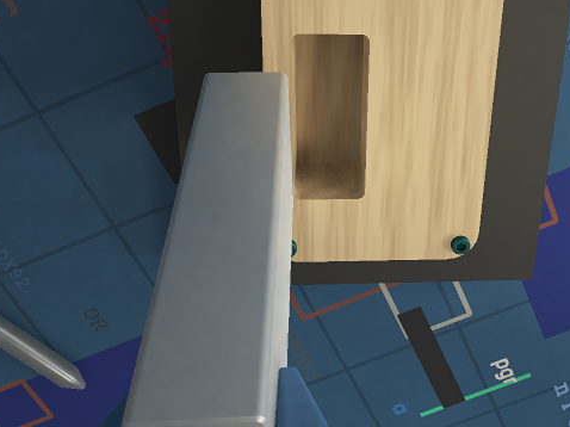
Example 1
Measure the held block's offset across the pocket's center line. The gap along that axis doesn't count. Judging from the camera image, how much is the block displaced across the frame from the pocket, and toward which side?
20 mm toward the left
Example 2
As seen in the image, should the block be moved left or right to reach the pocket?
Right
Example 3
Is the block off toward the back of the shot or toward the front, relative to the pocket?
Toward the back
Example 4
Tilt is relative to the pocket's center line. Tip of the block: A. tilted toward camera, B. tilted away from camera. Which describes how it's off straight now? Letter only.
A
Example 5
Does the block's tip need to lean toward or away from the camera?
It needs to lean away from the camera.
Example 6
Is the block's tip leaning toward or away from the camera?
It's leaning toward the camera.
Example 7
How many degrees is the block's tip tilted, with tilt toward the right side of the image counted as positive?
-3°
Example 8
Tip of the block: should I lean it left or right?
Right.
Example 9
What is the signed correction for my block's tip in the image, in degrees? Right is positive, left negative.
3°
